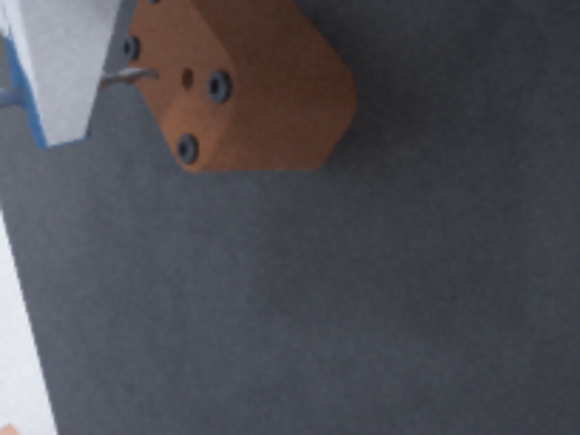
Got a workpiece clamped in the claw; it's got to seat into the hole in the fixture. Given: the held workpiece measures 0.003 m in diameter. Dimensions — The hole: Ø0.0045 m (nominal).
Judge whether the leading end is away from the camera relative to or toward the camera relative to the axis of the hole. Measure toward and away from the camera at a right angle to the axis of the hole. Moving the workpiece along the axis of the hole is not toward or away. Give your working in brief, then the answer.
Leading end at [155, 73], hole at [187, 79]
Gap along the axis ≈ 8.6 mm
Pushed straight in, it lands at [194, 75]
Its miss has a component of 6.4 px toward the camera
Scale that way ≈ 2.77 px/mm
Offset = 6.4 / 2.77 = 2.3 mm
Final answer: toward

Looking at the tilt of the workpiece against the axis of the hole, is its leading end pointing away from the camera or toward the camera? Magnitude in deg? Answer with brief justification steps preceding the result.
If it were straight, the workpiece would be seen about 61° from end-on
It's seen about 48° from end-on
Its tail end leans 61 - 48 = 13° toward the camera, so its leading end points away from the camera
Final answer: away, 13°

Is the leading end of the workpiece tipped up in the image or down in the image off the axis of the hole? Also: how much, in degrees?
up, 8°
